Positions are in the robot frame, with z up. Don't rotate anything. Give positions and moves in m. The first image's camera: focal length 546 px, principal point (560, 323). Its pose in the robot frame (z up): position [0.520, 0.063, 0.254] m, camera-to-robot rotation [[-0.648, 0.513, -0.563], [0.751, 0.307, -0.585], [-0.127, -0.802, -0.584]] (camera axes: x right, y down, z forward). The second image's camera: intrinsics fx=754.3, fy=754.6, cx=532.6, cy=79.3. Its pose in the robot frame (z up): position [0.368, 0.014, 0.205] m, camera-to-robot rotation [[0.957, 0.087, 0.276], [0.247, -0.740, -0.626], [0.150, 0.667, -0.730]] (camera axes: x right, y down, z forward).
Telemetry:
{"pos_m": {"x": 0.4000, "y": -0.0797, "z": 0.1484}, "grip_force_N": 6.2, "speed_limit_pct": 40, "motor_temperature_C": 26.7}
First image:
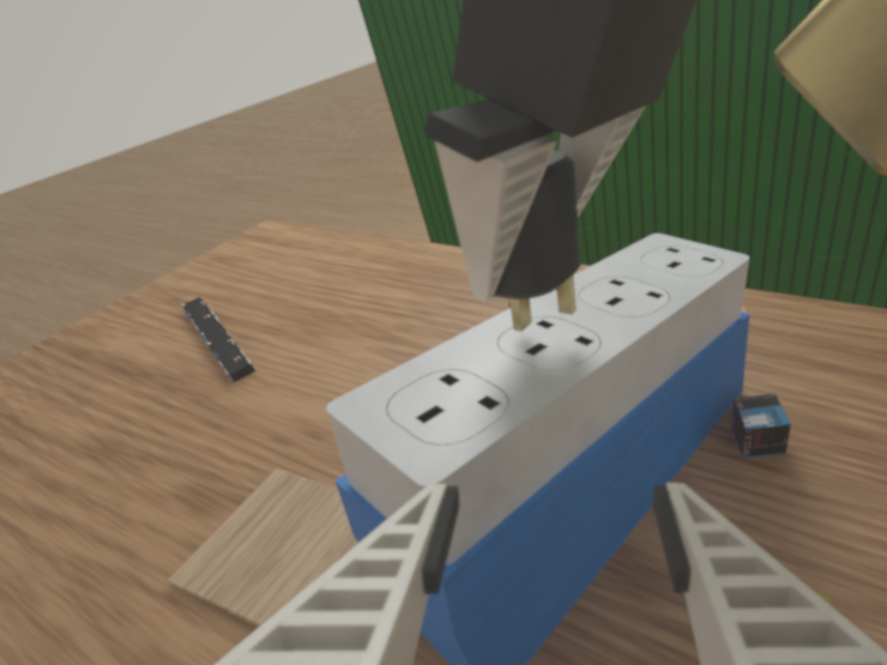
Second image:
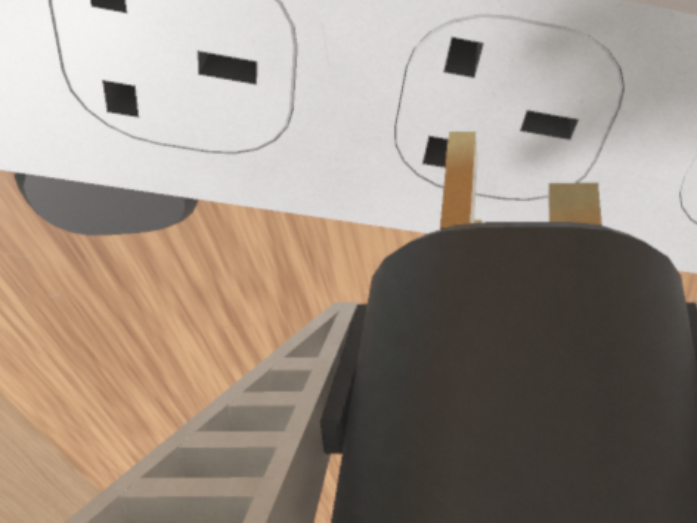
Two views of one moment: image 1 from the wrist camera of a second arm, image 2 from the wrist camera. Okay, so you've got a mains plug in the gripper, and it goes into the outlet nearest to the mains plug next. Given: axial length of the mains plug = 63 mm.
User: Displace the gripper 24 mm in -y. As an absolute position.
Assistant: {"x": 0.4000, "y": -0.1037, "z": 0.1484}
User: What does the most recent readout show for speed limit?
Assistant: 40%
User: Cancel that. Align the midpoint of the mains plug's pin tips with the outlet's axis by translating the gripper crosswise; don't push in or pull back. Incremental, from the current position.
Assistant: {"x": -0.0044, "y": 0.0040, "z": -0.0006}
